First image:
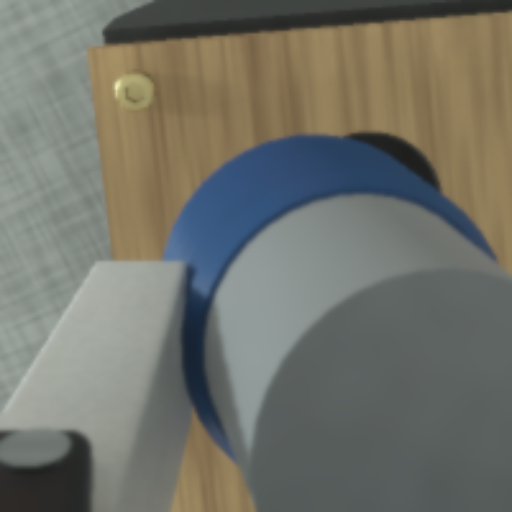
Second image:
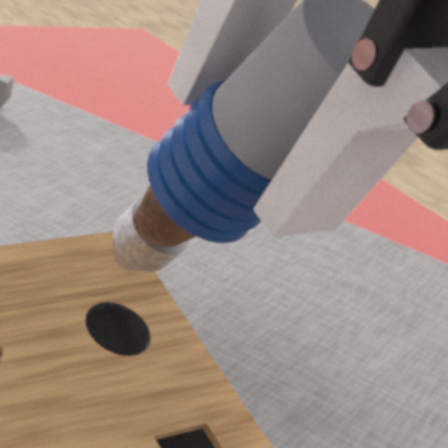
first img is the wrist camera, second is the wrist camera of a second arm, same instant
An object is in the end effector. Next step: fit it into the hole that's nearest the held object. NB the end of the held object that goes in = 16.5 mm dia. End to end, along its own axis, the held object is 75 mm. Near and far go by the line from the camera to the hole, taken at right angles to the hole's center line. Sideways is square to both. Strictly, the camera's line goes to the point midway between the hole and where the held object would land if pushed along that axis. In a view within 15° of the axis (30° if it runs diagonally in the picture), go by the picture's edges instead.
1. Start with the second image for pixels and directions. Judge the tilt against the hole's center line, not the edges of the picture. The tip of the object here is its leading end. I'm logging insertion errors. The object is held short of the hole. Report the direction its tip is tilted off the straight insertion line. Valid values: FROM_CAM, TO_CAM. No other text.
FROM_CAM
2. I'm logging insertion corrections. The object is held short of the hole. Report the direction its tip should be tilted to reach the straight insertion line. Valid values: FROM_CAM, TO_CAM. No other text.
TO_CAM
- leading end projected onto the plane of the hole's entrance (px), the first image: (266, 183)
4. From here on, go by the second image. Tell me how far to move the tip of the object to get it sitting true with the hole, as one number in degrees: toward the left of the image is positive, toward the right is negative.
-13°
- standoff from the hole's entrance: 12.4 mm
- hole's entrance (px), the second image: (118, 328)
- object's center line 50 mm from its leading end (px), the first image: (354, 342)
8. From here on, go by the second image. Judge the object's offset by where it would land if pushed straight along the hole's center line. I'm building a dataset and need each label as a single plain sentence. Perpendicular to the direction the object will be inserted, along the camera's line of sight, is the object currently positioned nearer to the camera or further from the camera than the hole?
It is positioned further from the camera.
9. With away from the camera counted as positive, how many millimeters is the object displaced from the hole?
10.5 mm
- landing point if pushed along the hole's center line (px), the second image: (106, 290)
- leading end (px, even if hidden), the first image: (259, 213)
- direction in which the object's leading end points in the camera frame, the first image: [-0.23, -0.11, 0.97]
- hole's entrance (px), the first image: (370, 201)
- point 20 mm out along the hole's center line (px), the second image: (152, 275)
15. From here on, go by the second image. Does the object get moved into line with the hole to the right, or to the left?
right
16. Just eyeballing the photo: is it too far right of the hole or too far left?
It's too far left.
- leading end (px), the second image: (125, 257)
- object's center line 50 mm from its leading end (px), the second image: (263, 130)
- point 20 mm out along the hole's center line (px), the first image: (370, 254)
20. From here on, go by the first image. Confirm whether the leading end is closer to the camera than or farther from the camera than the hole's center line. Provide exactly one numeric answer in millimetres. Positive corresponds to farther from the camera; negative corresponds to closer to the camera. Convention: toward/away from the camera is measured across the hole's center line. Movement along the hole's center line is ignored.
-0.8
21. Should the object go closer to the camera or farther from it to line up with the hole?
Farther
